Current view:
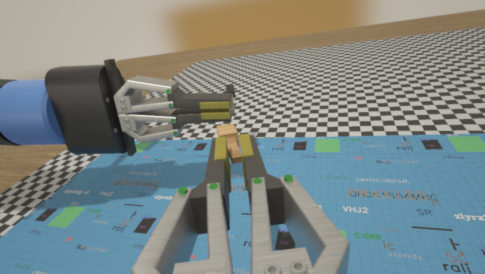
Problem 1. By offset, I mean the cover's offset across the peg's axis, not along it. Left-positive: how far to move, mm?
-6.5 mm
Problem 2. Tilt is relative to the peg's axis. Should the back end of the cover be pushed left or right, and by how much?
Left, 8°
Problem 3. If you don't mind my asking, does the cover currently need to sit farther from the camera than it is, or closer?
closer
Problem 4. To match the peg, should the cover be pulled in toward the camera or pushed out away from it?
Pulled in
